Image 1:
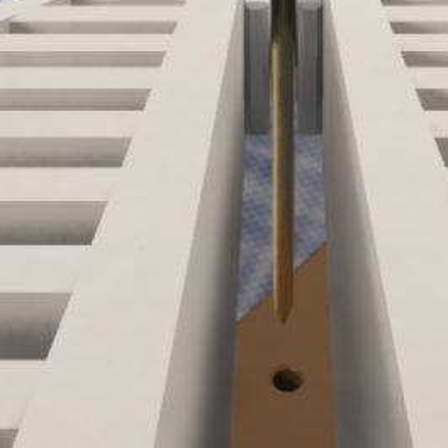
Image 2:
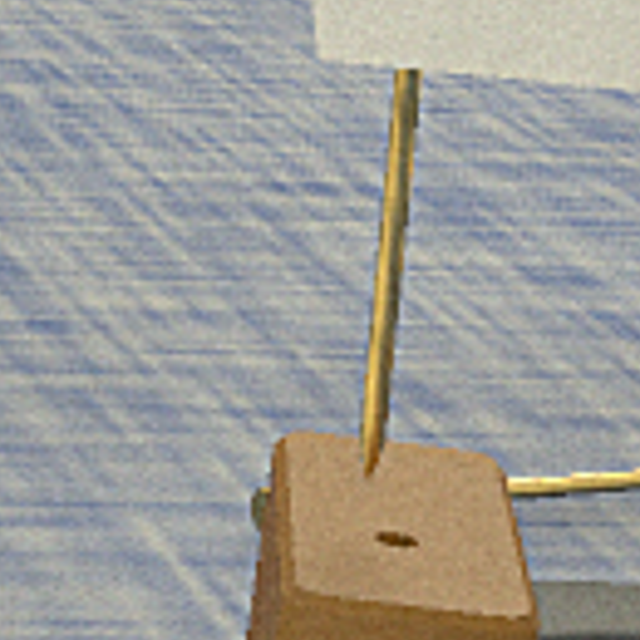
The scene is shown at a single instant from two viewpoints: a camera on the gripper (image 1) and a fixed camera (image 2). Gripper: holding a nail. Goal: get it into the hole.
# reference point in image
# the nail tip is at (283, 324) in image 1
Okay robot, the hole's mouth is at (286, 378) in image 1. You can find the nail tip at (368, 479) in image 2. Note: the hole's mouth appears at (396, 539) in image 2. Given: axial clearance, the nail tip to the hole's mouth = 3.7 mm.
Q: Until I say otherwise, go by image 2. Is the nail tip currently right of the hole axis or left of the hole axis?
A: left
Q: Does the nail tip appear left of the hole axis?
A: yes
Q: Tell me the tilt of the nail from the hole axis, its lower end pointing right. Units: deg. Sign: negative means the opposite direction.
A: 3
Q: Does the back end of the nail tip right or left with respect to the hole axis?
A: left
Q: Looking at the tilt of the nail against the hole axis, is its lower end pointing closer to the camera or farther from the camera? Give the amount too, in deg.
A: farther, 1 degree
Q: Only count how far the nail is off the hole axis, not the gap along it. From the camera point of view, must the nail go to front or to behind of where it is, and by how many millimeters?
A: To front, 2 mm
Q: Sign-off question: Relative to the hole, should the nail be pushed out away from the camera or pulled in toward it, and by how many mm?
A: In toward the camera, 2 mm
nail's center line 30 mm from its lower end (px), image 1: (283, 79)
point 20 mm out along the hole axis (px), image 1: (297, 227)
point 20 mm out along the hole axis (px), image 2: (434, 289)
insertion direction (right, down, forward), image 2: [-0.11, 0.94, 0.32]
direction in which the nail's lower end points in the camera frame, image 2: [-0.07, 0.94, 0.34]
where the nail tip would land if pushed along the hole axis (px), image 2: (361, 524)
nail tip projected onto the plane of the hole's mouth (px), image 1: (281, 350)
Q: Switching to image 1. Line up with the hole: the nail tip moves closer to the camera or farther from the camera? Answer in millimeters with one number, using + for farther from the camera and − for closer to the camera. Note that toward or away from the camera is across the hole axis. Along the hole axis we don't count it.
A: -4
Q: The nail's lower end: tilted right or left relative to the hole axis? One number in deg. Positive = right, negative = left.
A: 3
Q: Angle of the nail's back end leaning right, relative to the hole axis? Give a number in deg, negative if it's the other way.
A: -3
